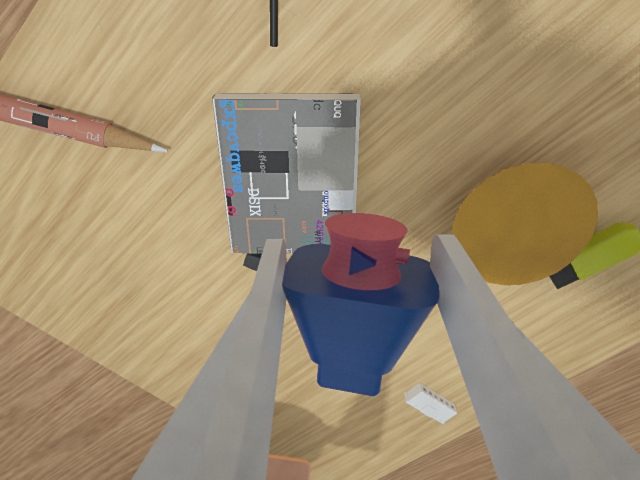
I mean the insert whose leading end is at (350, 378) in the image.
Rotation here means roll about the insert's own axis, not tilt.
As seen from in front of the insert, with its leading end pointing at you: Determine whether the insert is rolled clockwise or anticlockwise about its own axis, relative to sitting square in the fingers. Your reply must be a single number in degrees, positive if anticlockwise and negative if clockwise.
11

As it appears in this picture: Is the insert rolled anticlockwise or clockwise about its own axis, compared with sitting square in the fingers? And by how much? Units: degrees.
Clockwise, 11 deg

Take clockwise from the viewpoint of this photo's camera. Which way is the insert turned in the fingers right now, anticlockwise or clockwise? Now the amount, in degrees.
Clockwise, 11 deg

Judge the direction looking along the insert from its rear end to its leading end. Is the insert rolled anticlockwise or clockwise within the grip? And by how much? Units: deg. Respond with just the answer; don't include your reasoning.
Clockwise, 11 deg
